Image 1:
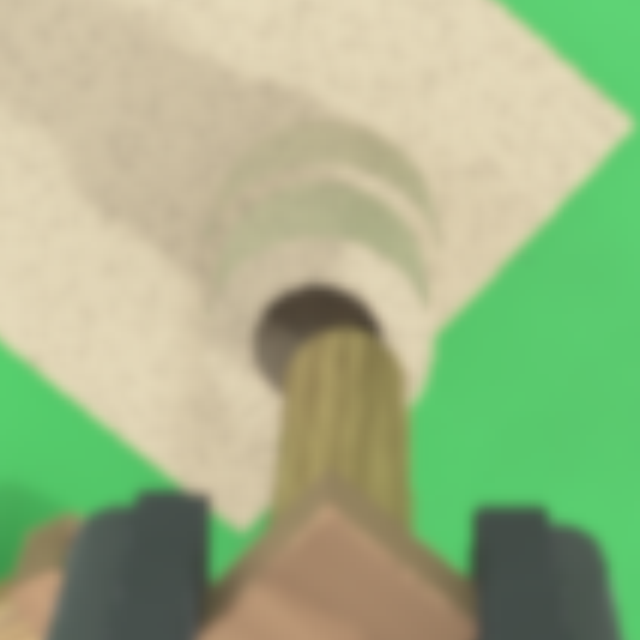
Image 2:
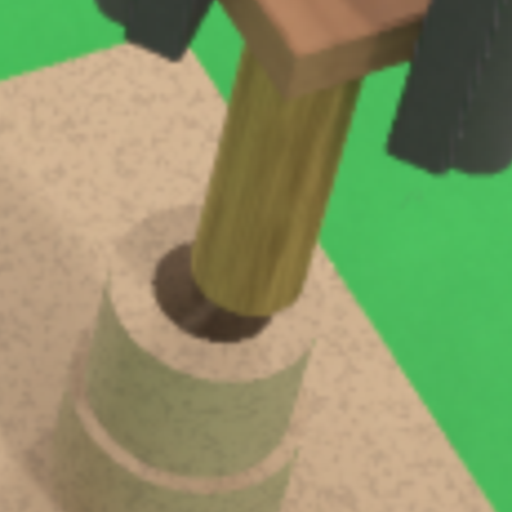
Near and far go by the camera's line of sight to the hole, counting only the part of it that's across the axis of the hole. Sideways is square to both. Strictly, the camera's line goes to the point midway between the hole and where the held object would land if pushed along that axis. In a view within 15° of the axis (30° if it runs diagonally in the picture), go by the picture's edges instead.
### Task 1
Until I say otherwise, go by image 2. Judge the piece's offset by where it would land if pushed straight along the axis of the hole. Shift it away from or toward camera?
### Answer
Away
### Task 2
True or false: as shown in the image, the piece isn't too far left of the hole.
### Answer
True
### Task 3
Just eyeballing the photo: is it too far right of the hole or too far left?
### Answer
It's too far right.
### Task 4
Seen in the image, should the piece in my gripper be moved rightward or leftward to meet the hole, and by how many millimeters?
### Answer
Leftward, 3.0 mm
